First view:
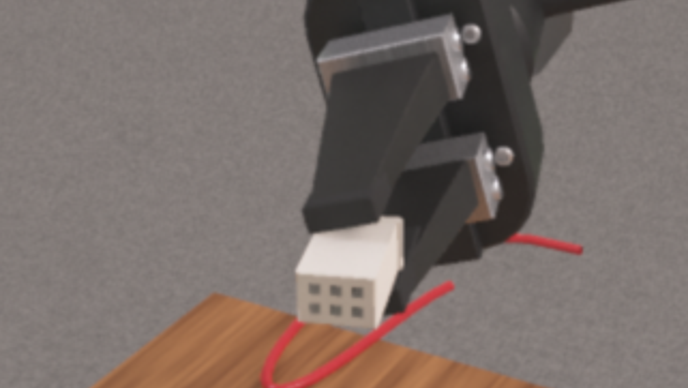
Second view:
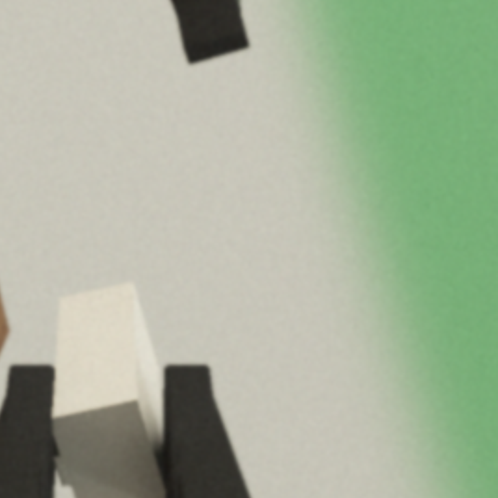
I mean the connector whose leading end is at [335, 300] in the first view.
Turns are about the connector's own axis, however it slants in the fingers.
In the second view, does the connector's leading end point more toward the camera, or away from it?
Away
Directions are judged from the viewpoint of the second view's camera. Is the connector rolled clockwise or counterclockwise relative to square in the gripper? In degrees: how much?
15° counterclockwise
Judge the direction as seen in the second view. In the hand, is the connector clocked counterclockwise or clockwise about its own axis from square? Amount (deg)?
15° counterclockwise
